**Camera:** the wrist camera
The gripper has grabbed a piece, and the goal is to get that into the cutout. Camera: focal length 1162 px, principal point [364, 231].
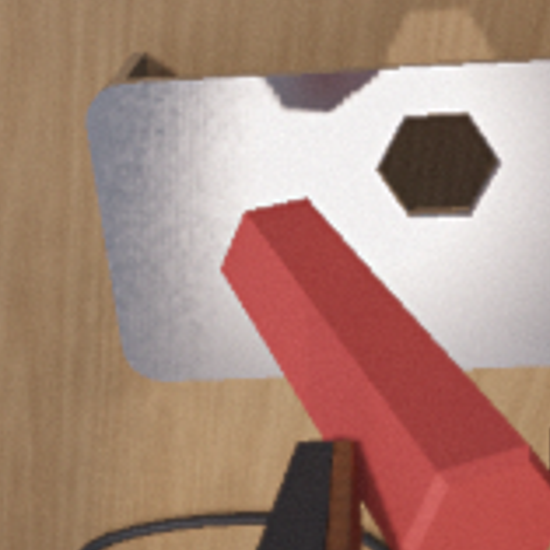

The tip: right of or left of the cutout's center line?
Left
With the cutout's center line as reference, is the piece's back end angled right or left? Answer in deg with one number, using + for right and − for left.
22
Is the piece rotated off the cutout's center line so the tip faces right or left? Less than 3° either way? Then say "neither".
Left
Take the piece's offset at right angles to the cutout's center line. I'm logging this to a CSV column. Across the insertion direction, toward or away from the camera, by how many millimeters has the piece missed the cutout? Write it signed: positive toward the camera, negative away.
1
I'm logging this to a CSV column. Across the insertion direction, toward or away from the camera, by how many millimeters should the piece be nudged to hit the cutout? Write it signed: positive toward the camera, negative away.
-1
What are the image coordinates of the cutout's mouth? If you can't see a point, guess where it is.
[438, 166]
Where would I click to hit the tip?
[280, 251]
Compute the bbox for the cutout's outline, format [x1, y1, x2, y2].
[381, 114, 495, 215]
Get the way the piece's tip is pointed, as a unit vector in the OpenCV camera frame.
[-0.35, -0.37, 0.86]
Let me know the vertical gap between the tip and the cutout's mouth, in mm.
48
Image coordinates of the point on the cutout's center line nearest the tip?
[449, 266]
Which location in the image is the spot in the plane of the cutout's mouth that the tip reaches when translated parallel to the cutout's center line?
[300, 153]
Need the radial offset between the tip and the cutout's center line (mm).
28
